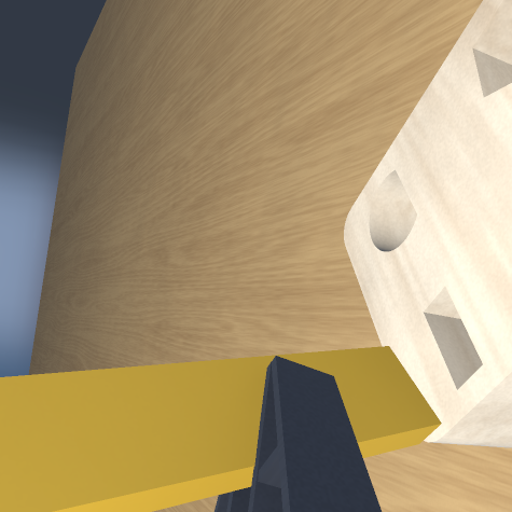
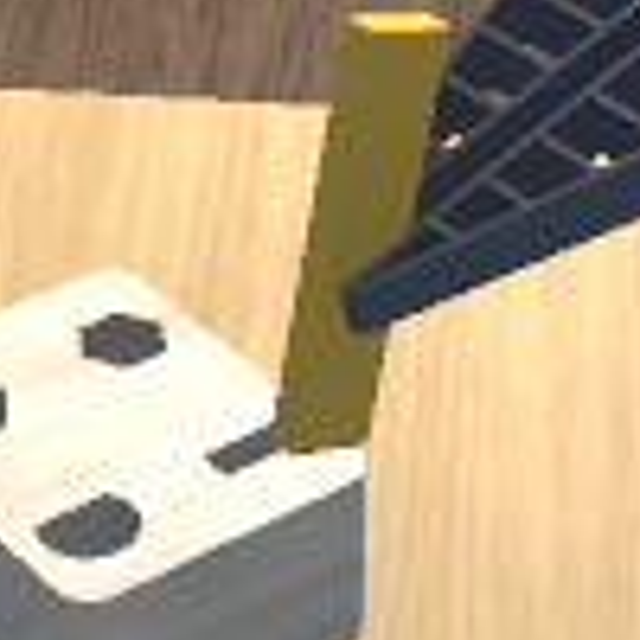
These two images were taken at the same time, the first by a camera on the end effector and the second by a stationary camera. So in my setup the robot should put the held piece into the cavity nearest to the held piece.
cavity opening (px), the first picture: (451, 336)
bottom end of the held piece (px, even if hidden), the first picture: (406, 393)
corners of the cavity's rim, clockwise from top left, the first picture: (445, 285), (483, 364), (457, 390), (423, 312)
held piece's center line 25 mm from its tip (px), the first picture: (323, 407)
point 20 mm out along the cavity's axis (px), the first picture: (373, 323)
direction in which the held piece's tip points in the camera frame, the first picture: [0.74, -0.02, 0.68]
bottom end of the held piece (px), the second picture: (318, 444)
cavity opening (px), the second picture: (255, 447)
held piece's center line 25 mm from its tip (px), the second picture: (339, 331)
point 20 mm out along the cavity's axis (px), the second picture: (254, 368)
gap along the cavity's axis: 5.7 mm
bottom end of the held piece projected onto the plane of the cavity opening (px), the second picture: (318, 466)
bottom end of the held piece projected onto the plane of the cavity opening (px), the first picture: (427, 396)
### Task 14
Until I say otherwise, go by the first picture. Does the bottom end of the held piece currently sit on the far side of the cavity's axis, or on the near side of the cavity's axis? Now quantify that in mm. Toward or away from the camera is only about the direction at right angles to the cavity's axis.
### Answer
5.4 mm to the far side
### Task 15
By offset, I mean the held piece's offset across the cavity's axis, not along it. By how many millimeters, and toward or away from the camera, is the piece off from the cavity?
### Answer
5.4 mm away from the camera.
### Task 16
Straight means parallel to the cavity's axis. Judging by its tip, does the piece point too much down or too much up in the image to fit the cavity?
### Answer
up
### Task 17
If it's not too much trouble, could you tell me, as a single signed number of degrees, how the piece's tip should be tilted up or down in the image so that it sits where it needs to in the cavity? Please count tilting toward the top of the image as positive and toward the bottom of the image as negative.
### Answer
-9°
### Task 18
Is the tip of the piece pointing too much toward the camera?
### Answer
No
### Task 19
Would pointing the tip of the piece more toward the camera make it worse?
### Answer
No
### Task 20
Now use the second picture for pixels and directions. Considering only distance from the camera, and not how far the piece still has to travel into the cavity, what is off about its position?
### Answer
It is too close to the camera
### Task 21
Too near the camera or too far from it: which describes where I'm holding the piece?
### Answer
Too near the camera.
